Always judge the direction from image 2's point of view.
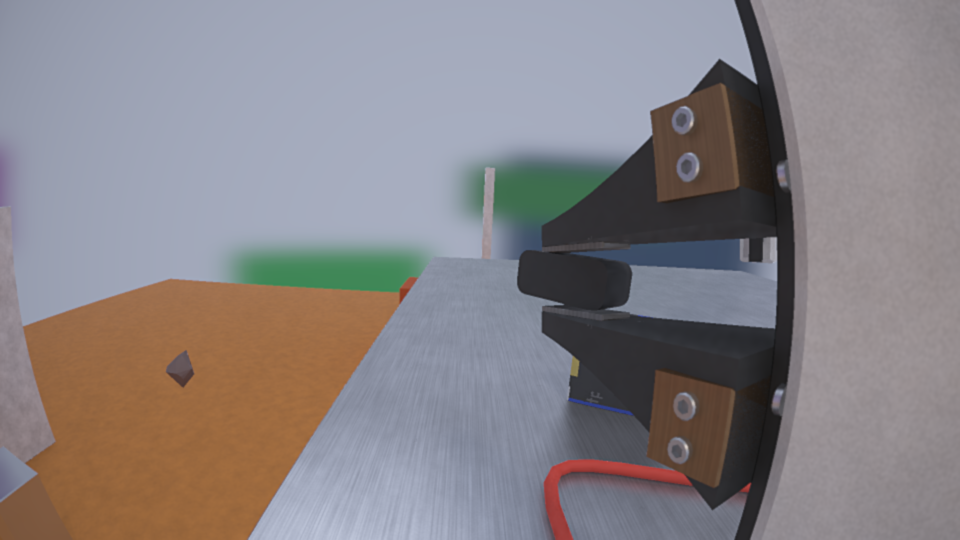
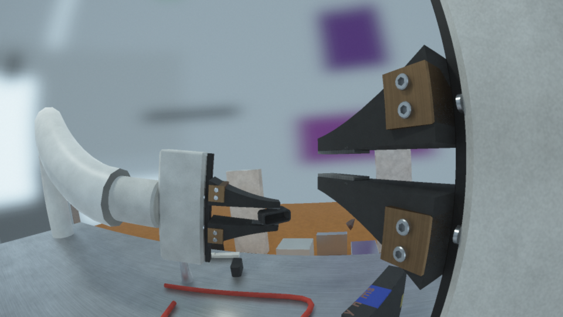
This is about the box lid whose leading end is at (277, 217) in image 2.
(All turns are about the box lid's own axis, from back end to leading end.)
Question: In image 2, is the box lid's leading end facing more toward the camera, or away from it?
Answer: Toward
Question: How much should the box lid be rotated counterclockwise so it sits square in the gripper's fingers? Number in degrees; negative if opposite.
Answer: -9
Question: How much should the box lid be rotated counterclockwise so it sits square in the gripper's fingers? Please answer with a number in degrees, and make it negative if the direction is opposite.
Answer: -9
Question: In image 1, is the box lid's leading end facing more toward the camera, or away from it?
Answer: Away
